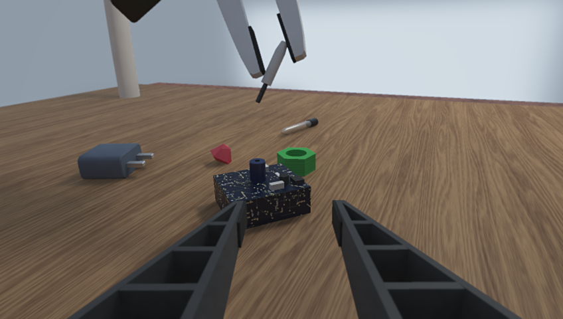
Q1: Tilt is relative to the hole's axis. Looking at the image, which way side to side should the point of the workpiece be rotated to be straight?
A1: Right
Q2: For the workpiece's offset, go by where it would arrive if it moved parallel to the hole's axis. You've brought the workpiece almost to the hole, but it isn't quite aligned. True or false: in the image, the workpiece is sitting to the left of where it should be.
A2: False
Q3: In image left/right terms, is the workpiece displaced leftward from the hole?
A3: No
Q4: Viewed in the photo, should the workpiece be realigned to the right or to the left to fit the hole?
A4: Left
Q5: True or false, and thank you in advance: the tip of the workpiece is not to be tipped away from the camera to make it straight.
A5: False
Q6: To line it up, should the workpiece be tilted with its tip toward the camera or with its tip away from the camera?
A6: Tilt it 12° with its tip away from the camera.
